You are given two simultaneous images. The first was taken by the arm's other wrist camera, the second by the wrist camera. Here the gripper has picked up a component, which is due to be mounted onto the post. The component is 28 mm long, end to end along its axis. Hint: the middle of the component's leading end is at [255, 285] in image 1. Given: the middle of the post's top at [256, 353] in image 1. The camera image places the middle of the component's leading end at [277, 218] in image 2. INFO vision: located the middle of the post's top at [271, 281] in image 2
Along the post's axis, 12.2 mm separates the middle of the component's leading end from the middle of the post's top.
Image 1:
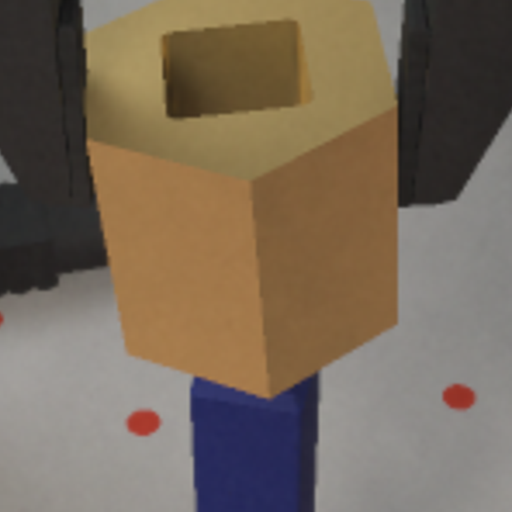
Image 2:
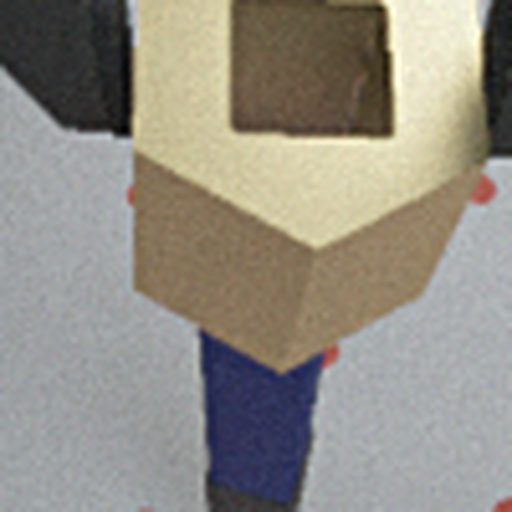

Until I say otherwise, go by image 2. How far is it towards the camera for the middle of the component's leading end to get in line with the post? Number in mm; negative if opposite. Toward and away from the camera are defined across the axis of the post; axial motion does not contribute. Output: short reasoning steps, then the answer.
Image 2: lower end at [277, 218], post at [271, 281]
Image 1: lower end at [255, 285], post at [256, 353]
Let g be the gap along the axis, d the offset away from image 2's camera, and s the offset to the right in image 2
s ≈ 0.2 mm
In image 2 it looks 6.1 mm out along the axis: 0.38 g + 0.93 d = 6.1
In image 1 it looks 7.1 mm out along the axis: 0.68 g - 0.74 d - 0.01 s = 7.1
Solving: g = 12.2 mm, d = 1.6 mm
Answer: 1.6
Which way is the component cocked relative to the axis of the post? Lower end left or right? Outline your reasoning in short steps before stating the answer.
Lower end at [277, 218]
20 mm back along its center line: [300, 116]
If it were straight, that would be at [284, 118]
The difference has a component of 14.9 px right
At about 12.0 px/mm, that's 14.9 / 12.0 = 1.2 mm
Its rear end leans asin(1.2 / 20) = 3° that way, so its lower end points left
Answer: left
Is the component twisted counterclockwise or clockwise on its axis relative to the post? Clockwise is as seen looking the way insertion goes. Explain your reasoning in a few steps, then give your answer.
Across its lower end, its midline runs from [135, 215] to [417, 221]
Matched to the post, that would run from [142, 177] to [413, 260]
So it's rolled about 17° counterclockwise
Answer: counterclockwise
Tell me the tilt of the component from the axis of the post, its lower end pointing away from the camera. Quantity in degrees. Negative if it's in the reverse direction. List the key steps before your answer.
Lower end at [277, 218]
20 mm back along its center line: [300, 116]
If it were straight, that would be at [284, 118]
The difference has a component of 2.8 px farther from the camera
At about 10.48 px/mm, that's 2.8 / 10.48 = 0.3 mm
Its rear end leans asin(0.3 / 20) = 1° that way, so its lower end points closer to the camera
Answer: -1
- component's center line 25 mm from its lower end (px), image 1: [237, 96]
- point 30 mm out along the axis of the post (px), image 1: [256, 143]
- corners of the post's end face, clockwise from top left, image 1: [221, 313], [312, 327], [294, 397], [199, 381]
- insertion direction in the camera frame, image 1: [0.02, 0.73, 0.69]
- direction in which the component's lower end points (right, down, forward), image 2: [-0.11, 0.40, 0.91]
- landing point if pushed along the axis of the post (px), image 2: [274, 267]
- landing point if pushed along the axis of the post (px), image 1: [255, 364]
